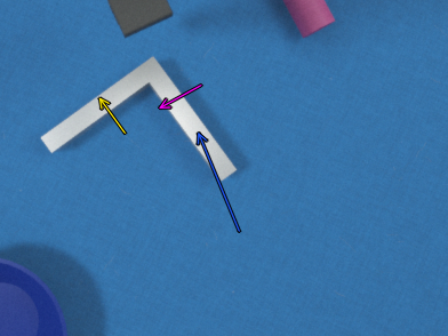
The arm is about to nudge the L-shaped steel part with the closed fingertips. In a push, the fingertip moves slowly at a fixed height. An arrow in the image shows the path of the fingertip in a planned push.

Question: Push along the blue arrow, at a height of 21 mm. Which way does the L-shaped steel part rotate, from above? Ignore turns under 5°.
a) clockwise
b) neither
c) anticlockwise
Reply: c
